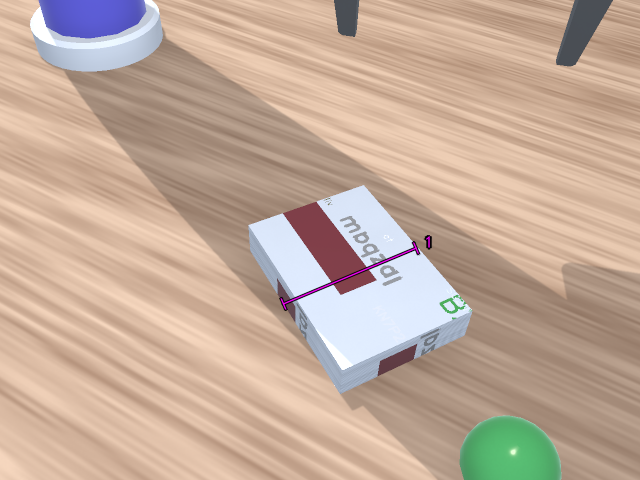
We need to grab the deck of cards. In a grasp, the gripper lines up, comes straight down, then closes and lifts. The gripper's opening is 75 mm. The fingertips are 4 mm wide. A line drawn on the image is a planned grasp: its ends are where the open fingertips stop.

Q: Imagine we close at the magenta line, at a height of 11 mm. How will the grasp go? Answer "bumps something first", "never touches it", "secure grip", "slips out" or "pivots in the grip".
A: secure grip
